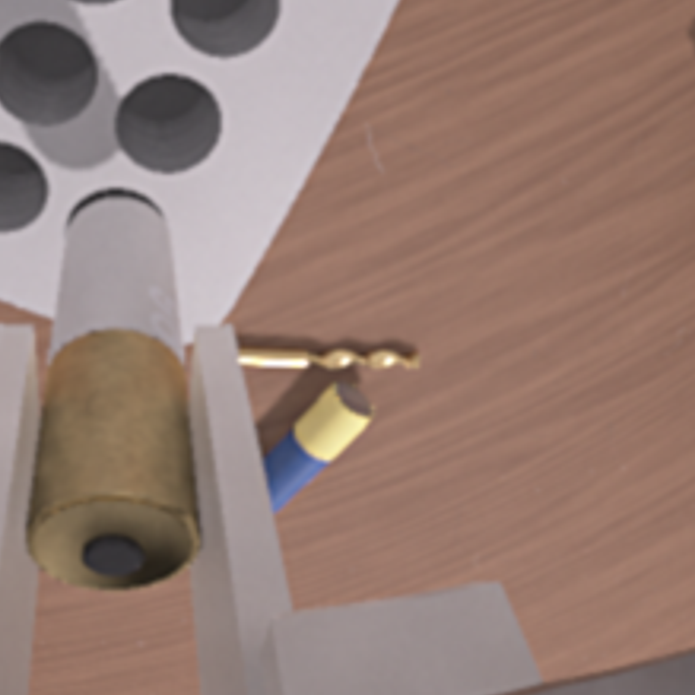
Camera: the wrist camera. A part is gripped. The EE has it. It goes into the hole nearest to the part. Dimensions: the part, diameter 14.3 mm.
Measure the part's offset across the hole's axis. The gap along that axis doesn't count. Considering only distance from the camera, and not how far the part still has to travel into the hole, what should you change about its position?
Move it farther from the camera
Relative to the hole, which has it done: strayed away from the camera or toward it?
toward
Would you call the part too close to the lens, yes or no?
Yes
